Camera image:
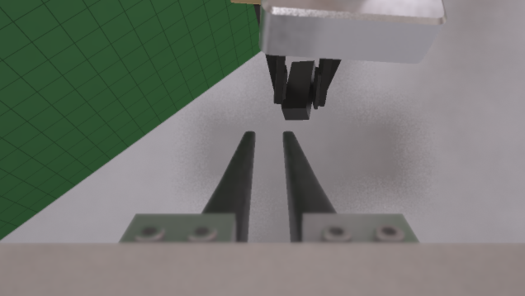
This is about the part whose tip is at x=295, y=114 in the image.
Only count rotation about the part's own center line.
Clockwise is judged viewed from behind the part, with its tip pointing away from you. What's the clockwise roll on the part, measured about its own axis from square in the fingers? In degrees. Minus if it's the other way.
18
